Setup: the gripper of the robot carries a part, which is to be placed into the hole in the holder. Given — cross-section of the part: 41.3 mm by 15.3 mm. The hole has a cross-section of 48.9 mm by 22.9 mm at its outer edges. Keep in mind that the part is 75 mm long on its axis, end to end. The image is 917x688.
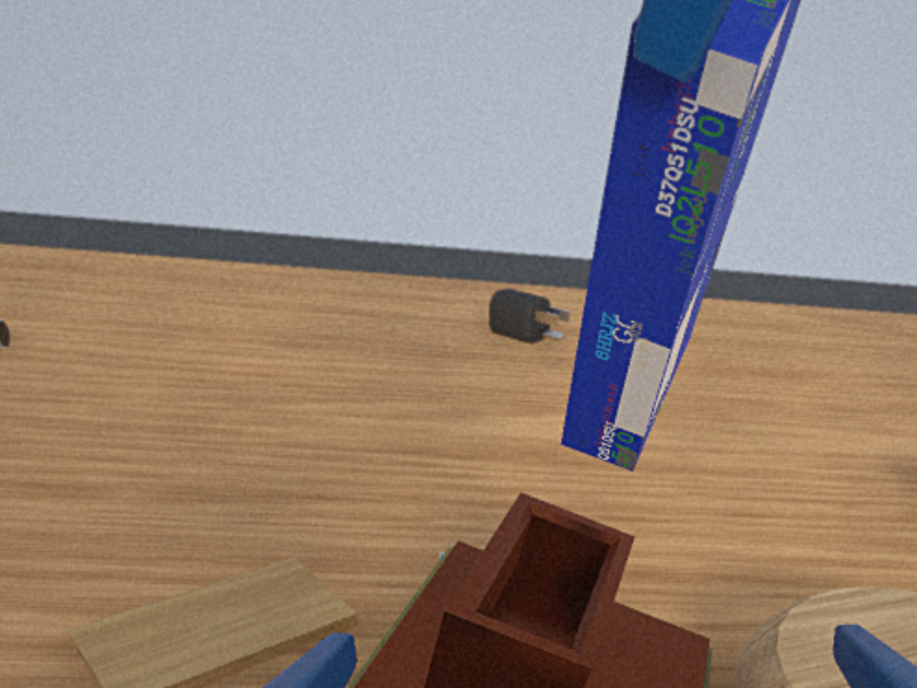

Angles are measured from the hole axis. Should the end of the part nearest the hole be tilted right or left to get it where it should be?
left
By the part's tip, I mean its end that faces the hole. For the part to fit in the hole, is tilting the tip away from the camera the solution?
No
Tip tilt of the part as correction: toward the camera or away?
As correction, the tip should be tilted 25° toward the camera.
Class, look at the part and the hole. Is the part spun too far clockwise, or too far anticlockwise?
clockwise
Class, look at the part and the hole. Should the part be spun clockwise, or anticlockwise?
anticlockwise
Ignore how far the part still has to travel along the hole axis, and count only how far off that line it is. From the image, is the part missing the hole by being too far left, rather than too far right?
No
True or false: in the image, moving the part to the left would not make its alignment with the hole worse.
True
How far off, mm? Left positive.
-3 mm
